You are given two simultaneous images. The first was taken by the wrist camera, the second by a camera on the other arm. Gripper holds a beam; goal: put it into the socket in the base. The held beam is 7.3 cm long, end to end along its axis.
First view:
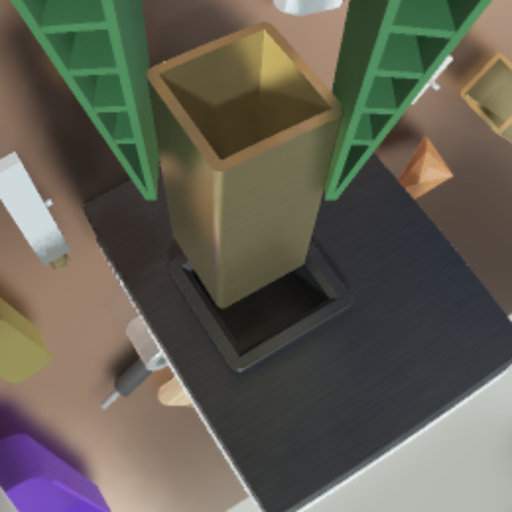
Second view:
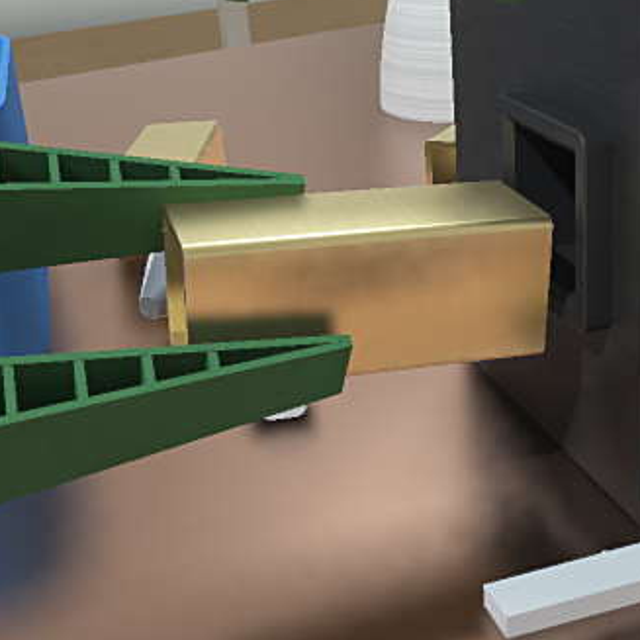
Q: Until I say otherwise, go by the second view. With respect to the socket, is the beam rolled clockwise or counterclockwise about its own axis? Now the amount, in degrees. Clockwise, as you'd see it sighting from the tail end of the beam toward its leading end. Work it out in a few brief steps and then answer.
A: Across its leading end, its midline runs from x=515, y=329 to x=522, y=196
Matched to the socket, that would run from x=515, y=329 to x=522, y=196
So it's rolled about 0°
Final answer: 0°
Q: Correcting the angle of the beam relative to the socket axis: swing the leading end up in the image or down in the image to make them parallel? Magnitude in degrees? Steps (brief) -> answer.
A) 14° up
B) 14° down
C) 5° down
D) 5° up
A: Leading end at x=519, y=264
50 mm back along its center line: x=288, y=286
If it were straight, that would be at x=291, y=307
The difference has a component of 21.0 px up in the image
At about 4.99 px/mm, that's 21.0 / 4.99 = 4.2 mm
Its tail end leans asin(4.2 / 50) = 5° that way, so its leading end points down in the image
Final answer: D
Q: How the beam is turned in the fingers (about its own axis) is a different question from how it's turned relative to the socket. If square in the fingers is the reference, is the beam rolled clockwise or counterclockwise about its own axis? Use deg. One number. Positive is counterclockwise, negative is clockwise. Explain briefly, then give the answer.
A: Across its leading end, its midline runs from x=515, y=329 to x=522, y=196
Square in the fingers, that would run from x=502, y=308 to x=537, y=216
So it's rolled about 31° counterclockwise
Final answer: +31
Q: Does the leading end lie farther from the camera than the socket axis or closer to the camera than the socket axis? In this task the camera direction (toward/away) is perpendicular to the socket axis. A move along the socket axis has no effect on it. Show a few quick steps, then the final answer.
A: The second view: leading end at x=519, y=264, socket at x=537, y=210
The first view: leading end at x=238, y=245, socket at x=258, y=281
Let g be the gap along the axis, d the offset away from the second view's camera, and s the offset downward in the second view
s ≈ 10.6 mm
In the second view it looks 5.7 mm out along the axis: 0.91 g + 0.4 d - 0.01 s = 5.7
In the first view it looks -5.6 mm across the axis (right is positive): 0.63 d - 0.78 s = -5.6
Solving: g = 4.5 mm, d = 4.2 mm
Final answer: farther
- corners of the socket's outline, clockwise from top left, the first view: x=189, y=267, x=274, y=220, x=330, y=295, x=241, y=348
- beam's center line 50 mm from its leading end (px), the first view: x=241, y=151
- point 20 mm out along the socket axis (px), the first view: x=257, y=249
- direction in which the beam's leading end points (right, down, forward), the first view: [-0.04, 0.28, 0.96]
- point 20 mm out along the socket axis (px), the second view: x=448, y=225
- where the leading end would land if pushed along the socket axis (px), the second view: x=538, y=260
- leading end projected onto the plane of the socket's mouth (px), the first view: x=238, y=253
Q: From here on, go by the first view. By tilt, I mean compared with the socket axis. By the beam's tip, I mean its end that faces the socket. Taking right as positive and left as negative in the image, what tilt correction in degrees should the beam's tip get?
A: 4°
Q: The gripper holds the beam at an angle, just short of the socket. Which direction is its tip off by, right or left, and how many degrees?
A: Left, 4 degrees
